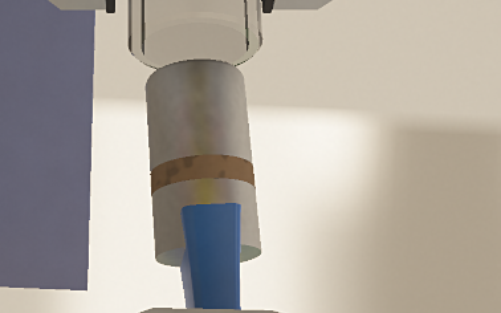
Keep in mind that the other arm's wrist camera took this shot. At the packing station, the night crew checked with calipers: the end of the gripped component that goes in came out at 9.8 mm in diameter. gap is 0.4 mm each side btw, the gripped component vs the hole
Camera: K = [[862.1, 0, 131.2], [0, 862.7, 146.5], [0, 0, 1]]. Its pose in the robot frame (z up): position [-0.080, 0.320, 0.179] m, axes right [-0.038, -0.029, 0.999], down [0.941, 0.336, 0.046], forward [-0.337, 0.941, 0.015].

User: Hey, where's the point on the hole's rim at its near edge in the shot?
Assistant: [194, 22]

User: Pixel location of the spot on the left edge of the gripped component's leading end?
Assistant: [147, 83]

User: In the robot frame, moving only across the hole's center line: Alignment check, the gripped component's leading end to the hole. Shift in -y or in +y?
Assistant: -y

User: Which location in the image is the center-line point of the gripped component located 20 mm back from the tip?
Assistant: [210, 280]

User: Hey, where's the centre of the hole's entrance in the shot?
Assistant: [195, 47]

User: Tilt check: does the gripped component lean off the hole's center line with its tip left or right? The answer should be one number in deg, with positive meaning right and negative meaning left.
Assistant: -3

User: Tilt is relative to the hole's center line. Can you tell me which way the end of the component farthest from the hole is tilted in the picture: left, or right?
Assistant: Right

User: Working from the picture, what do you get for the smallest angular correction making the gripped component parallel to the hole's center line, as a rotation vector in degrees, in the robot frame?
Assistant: [0, 3, 0]

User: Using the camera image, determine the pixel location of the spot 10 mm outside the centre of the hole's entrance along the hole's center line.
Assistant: [197, 143]

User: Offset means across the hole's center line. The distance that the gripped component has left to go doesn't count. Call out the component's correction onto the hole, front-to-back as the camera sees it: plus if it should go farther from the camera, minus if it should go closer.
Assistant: -1.5 mm

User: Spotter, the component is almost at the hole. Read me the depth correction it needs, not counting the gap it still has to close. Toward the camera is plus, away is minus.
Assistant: +1.5 mm

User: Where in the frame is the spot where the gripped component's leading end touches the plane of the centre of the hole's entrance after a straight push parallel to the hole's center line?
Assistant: [193, 54]

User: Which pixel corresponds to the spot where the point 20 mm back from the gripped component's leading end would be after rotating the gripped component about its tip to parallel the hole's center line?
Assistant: [199, 280]

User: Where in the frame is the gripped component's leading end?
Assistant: [194, 79]

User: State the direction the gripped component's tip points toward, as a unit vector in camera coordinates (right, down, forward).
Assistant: [-0.05, -0.94, 0.34]

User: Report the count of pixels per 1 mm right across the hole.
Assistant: 10.2

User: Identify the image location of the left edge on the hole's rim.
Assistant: [141, 49]

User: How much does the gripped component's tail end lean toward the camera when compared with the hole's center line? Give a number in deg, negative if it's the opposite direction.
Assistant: 0

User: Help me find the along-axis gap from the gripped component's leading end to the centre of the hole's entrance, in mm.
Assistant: 2.7 mm

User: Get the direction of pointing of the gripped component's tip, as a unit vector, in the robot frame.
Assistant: [-1.00, 0.01, -0.09]
